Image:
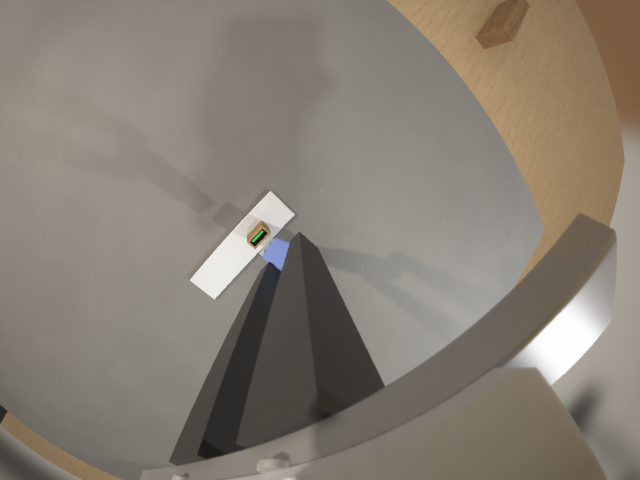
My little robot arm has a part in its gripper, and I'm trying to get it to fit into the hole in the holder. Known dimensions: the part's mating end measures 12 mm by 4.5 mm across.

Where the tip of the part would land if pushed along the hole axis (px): [266, 241]
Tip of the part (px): [267, 247]
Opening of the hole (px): [258, 237]
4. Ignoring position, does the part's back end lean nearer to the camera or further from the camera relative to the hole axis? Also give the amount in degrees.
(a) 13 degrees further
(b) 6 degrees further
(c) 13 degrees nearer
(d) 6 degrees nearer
d
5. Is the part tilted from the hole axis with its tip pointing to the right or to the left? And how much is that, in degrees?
Left, 16 degrees
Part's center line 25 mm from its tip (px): [282, 255]
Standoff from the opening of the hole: 12 mm
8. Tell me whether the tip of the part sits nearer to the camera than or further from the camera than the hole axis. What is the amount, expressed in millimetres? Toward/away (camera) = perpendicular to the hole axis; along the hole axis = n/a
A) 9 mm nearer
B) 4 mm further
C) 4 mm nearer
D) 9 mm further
B
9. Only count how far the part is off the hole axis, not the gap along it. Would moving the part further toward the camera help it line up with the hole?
Yes
